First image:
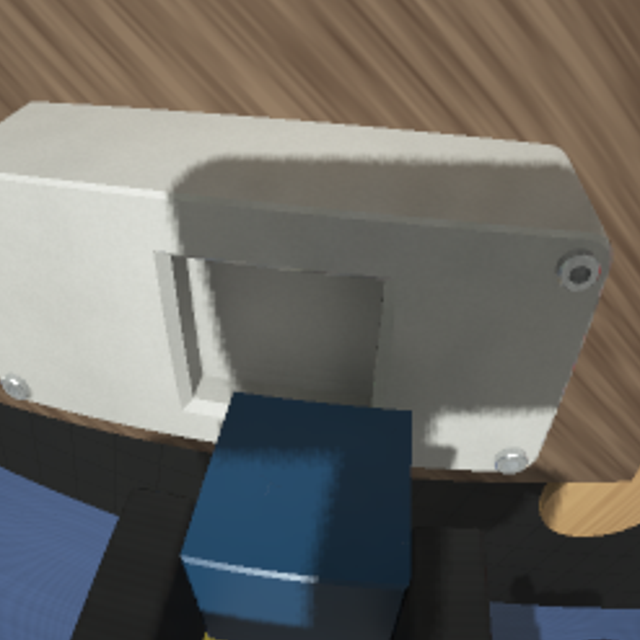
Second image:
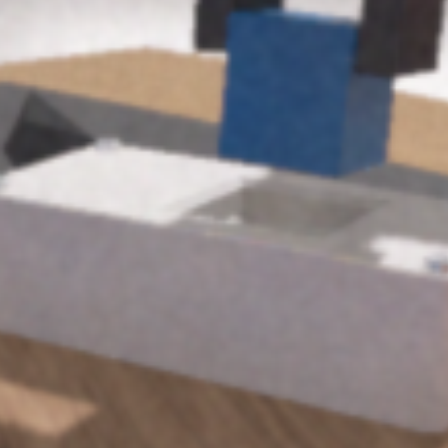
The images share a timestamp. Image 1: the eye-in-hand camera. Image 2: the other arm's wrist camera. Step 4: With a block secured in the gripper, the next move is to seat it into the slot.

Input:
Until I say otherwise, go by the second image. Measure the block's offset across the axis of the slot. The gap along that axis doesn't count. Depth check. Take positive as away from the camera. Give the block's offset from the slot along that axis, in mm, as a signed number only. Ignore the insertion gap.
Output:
-11.7
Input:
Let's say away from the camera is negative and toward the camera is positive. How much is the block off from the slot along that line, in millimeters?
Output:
+11.7 mm
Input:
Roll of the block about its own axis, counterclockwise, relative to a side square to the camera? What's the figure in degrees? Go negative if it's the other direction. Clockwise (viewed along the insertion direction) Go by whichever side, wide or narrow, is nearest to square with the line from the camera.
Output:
-23.4
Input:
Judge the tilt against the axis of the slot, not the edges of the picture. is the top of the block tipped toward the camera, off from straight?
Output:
no
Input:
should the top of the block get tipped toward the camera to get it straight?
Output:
yes
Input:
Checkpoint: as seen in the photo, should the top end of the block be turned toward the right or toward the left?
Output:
left
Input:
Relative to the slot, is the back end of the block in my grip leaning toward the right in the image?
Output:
Yes
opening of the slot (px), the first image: [274, 356]
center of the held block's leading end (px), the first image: [319, 455]
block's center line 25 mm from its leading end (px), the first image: [298, 595]
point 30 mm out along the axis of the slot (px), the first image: [231, 512]
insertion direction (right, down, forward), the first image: [0.07, -0.46, 0.89]
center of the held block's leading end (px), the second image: [304, 160]
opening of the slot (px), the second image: [277, 204]
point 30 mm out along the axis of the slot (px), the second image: [285, 64]
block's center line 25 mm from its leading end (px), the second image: [316, 37]
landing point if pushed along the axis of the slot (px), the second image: [300, 220]
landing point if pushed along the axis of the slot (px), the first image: [329, 398]
